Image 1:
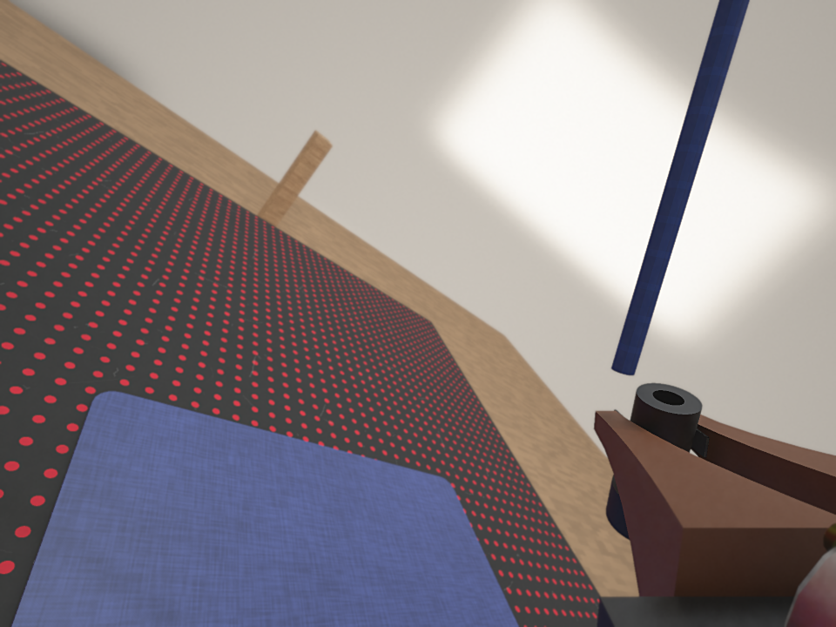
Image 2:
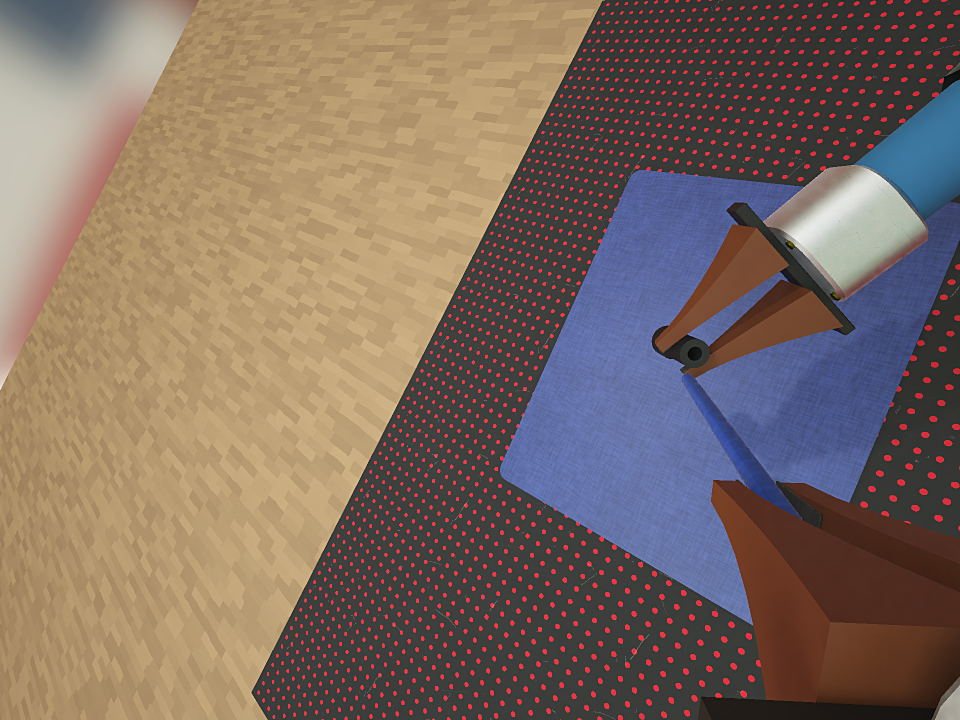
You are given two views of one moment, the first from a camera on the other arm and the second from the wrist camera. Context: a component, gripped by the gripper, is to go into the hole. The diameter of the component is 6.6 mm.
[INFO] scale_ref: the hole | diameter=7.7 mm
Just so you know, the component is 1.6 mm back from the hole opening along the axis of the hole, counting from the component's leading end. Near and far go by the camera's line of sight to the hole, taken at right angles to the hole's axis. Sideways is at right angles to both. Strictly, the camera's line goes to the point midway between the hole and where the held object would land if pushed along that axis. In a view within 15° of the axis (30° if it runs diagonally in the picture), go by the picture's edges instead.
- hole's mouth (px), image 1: (668,397)
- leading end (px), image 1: (622,371)
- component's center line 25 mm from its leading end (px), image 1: (647,290)
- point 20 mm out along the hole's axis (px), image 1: (684,330)
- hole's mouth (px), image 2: (694,353)
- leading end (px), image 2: (687,379)
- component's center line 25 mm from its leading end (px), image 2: (694,389)
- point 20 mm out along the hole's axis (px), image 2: (710,361)
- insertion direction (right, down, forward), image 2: [0.04, -0.20, 0.98]
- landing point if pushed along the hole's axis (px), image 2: (686,378)
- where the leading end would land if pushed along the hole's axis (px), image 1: (621,376)

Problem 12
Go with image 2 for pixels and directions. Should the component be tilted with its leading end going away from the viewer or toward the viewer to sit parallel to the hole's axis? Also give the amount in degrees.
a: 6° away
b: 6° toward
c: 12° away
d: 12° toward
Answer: d

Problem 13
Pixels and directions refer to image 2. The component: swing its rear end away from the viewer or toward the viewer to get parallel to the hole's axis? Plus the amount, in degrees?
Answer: 12° away
